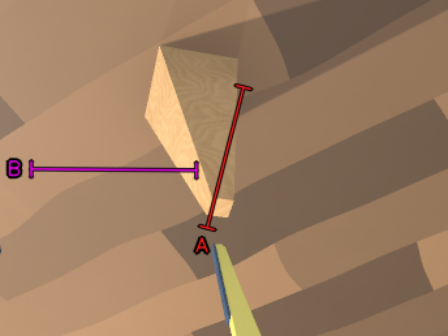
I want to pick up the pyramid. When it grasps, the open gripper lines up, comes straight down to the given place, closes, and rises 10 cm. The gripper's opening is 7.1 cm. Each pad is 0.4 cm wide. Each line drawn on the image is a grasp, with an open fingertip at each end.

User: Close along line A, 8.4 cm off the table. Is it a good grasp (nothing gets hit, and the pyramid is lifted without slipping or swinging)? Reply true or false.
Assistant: true
